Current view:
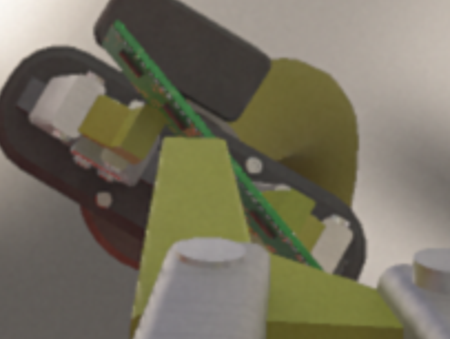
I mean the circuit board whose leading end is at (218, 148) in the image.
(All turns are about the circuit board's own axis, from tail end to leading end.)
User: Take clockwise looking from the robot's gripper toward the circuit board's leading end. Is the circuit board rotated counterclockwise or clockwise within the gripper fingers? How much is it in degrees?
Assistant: 20° counterclockwise
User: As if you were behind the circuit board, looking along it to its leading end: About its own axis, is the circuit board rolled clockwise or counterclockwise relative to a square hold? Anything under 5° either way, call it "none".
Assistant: Counterclockwise
